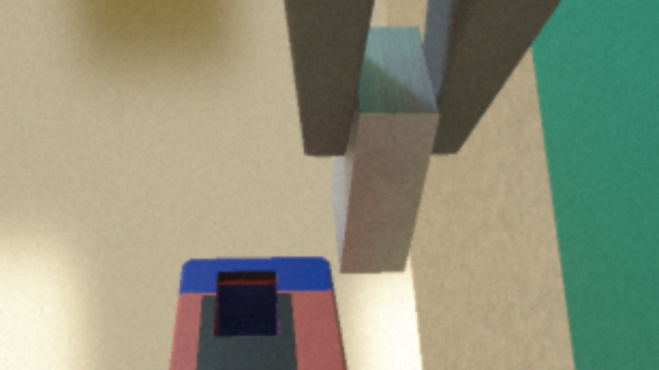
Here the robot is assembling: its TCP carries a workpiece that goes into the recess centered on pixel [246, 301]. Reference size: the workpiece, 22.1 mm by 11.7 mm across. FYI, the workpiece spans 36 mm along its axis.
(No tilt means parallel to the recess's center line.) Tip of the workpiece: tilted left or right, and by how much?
Left by 2°
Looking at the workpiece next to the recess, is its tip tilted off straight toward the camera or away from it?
Its tip is tilted off away from the camera.
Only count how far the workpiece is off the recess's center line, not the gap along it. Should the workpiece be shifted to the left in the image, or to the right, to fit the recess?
It should be shifted to the left.
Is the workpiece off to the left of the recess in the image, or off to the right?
It's off to the right.
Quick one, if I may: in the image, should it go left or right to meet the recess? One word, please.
left
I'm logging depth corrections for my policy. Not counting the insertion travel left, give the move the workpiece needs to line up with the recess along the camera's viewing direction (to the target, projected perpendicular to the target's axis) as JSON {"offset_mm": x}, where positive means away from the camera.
{"offset_mm": -2.6}
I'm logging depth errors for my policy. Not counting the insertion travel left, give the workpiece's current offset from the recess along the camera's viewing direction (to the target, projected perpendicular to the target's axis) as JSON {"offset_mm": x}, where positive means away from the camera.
{"offset_mm": 2.6}
